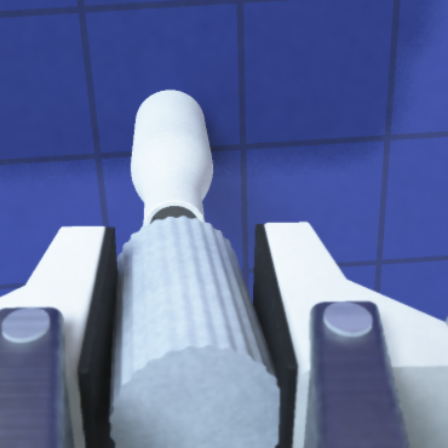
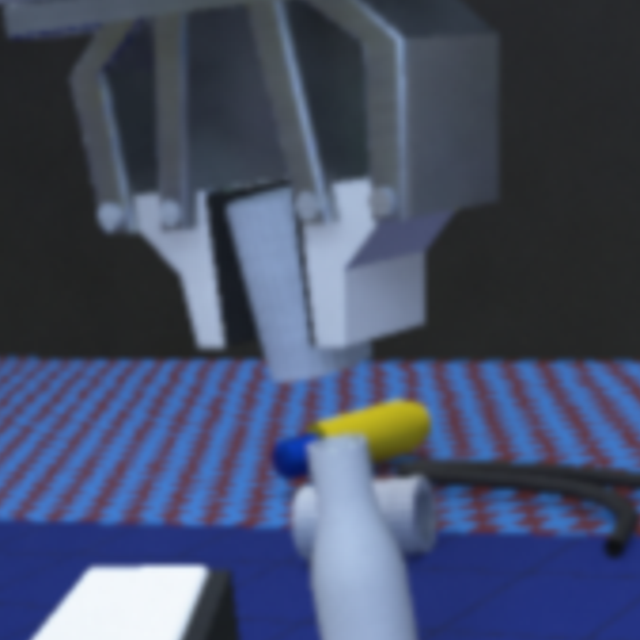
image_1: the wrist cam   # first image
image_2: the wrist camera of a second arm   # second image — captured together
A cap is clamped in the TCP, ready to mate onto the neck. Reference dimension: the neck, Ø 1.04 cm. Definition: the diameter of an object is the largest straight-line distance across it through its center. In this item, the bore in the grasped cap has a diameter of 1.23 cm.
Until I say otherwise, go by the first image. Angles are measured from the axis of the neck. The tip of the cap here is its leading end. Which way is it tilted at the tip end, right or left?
left
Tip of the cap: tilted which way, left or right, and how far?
3° to the left
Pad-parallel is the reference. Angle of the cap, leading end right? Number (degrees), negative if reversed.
-4
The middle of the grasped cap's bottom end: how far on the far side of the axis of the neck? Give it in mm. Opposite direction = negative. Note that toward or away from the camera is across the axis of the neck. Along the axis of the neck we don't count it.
-0.3
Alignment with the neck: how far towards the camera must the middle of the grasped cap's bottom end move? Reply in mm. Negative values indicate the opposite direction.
-0.3
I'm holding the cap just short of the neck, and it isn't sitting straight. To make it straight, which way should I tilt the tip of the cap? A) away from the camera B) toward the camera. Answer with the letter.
B
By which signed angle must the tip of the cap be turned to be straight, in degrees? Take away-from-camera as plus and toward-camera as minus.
-4°
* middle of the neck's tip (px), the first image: [174, 228]
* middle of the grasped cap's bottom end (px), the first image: [176, 272]
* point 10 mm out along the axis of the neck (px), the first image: [175, 260]
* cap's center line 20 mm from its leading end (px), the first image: [189, 356]
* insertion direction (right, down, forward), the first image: [-0.03, -0.37, 0.93]
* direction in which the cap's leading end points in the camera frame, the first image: [-0.08, -0.30, 0.95]
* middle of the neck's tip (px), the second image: [336, 442]
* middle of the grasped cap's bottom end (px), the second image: [322, 365]
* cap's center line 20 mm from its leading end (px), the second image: [293, 255]
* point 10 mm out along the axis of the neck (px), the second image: [327, 386]
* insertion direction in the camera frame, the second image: [0.14, 0.97, 0.18]
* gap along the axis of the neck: 13.8 mm
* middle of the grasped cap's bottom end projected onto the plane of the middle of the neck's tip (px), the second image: [335, 442]
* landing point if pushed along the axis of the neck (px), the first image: [174, 226]
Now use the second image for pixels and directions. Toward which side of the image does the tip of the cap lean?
Right
